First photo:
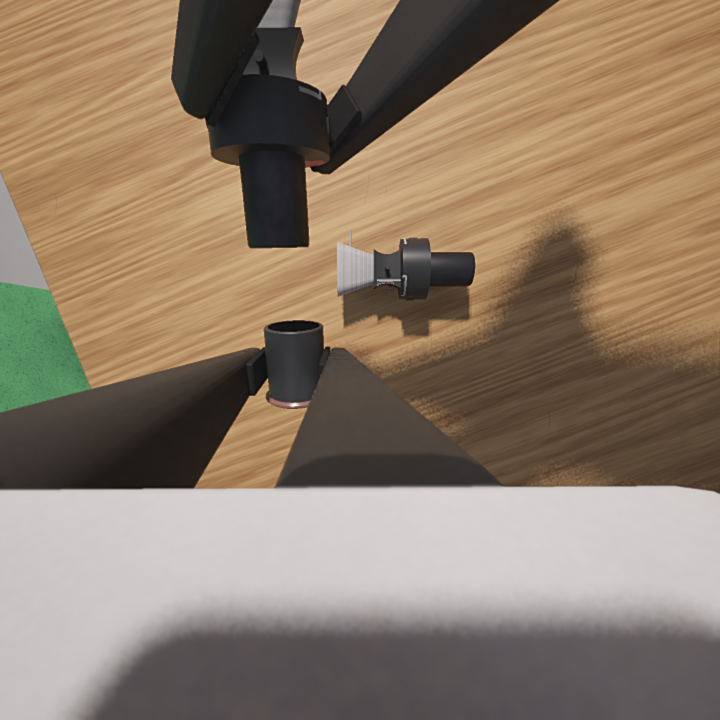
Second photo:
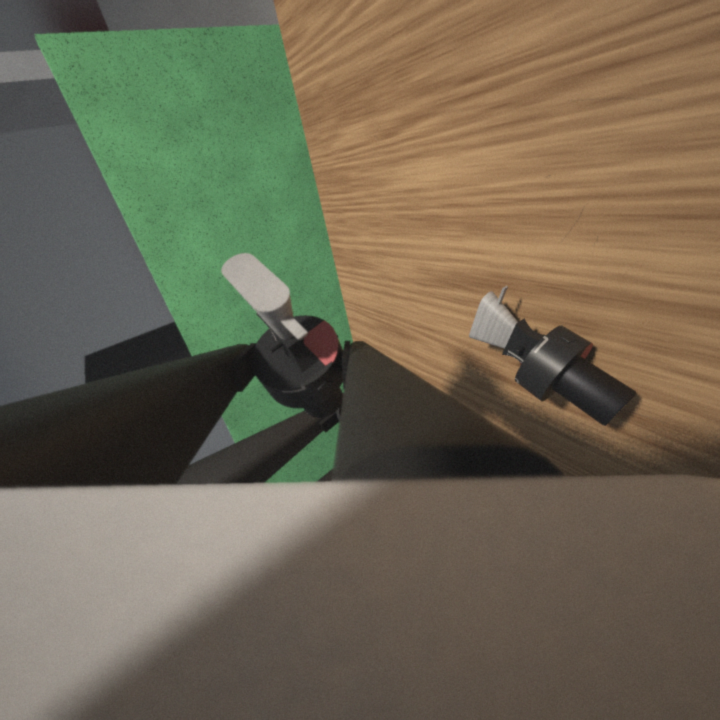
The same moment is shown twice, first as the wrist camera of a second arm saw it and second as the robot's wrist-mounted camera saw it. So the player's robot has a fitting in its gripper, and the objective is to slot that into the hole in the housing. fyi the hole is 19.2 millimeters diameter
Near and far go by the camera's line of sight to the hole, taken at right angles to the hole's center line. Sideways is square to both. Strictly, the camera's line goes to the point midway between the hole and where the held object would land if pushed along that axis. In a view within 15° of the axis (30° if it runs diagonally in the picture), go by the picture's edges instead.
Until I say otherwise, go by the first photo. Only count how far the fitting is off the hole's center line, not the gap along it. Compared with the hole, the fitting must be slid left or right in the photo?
Right
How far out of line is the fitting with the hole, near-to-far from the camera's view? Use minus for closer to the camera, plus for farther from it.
-12 mm
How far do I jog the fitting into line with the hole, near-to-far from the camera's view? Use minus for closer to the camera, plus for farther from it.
+12 mm
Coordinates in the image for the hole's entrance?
(293, 325)
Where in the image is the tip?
(279, 247)
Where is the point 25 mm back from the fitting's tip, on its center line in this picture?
(272, 158)
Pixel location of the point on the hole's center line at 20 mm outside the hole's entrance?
(290, 270)
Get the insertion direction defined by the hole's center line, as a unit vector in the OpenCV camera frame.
[0.00, 0.95, 0.31]
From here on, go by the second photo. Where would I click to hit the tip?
(323, 399)
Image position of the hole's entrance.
(356, 409)
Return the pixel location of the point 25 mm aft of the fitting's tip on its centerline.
(306, 370)
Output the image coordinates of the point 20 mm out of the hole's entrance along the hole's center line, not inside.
(348, 391)
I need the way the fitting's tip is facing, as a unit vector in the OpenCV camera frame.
[0.19, 0.55, 0.81]
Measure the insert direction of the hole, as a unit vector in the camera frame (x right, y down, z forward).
[0.18, 0.54, 0.82]
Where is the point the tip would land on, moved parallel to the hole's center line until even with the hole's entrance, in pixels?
(337, 423)
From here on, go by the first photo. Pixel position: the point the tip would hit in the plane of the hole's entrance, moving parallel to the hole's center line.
(285, 334)
